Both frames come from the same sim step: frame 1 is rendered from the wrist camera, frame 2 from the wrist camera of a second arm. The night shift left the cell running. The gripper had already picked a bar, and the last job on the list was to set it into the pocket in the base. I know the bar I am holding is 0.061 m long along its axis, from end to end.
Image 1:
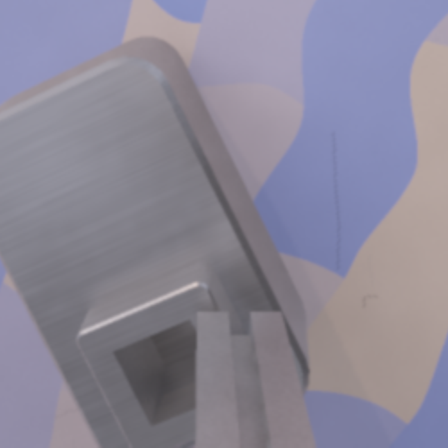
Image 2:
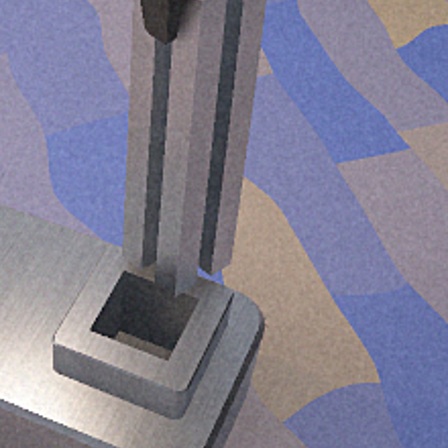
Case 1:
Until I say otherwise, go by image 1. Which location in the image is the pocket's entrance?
(170, 373)
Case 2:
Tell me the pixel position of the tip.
(239, 353)
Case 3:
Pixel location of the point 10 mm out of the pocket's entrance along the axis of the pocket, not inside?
(163, 406)
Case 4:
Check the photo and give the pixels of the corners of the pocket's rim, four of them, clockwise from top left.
(112, 351), (190, 319), (228, 395), (151, 426)
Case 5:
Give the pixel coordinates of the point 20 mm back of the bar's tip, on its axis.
(245, 408)
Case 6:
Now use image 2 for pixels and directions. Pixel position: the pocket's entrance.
(145, 314)
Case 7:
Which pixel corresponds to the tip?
(176, 259)
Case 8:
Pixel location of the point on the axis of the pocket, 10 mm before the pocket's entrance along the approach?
(148, 281)
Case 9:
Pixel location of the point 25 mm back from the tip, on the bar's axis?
(186, 155)
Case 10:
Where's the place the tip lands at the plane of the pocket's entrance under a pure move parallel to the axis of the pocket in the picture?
(175, 265)
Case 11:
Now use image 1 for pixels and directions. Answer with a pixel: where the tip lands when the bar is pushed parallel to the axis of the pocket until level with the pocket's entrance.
(239, 348)
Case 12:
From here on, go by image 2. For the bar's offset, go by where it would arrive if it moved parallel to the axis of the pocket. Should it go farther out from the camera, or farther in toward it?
Farther in toward the camera, 12.9 mm.
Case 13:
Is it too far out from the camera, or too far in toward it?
Too far out from the camera, 12.9 mm.
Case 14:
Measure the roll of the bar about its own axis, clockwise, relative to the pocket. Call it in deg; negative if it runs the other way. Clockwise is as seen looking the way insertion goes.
26
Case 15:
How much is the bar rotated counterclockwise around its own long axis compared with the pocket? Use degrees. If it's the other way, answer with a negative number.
-26
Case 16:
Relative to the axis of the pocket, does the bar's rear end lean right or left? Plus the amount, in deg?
1 deg left
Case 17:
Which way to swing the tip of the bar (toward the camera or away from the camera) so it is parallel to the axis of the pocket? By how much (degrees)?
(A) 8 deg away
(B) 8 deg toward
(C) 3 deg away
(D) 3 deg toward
A
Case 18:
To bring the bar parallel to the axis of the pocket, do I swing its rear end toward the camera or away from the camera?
toward
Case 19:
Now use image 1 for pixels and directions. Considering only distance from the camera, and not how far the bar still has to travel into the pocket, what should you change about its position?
Move it farther from the camera
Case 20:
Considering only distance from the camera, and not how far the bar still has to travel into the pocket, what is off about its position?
It is too close to the camera
